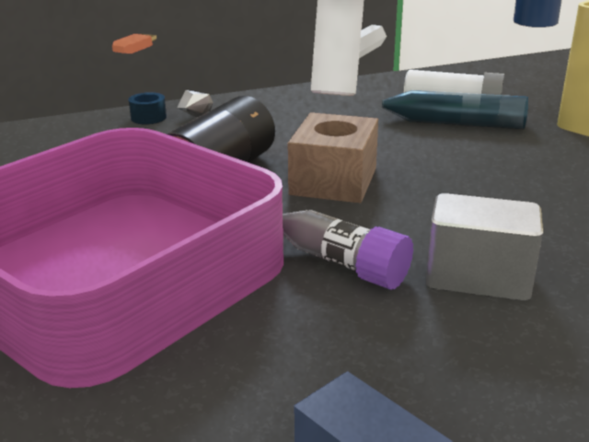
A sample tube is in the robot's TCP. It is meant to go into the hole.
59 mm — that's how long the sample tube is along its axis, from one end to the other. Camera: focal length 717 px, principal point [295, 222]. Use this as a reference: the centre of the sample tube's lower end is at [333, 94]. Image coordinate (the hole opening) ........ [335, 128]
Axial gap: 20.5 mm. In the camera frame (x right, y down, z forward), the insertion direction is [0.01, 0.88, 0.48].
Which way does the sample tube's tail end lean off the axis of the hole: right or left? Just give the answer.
Right
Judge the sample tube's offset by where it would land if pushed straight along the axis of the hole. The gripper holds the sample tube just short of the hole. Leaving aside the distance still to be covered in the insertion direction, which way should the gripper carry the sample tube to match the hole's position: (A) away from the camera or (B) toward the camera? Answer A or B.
A
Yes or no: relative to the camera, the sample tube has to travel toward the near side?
No
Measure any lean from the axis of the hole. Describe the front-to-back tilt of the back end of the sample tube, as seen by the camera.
Leaning away from the camera
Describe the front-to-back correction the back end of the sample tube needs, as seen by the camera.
Leaning toward the camera
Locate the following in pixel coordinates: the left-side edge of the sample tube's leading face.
[312, 92]
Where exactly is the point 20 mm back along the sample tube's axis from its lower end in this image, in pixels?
[336, 50]
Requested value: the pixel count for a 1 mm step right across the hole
2.0
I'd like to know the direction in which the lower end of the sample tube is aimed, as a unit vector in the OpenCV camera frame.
[-0.08, 0.98, 0.16]
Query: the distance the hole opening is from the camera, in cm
35.4 cm
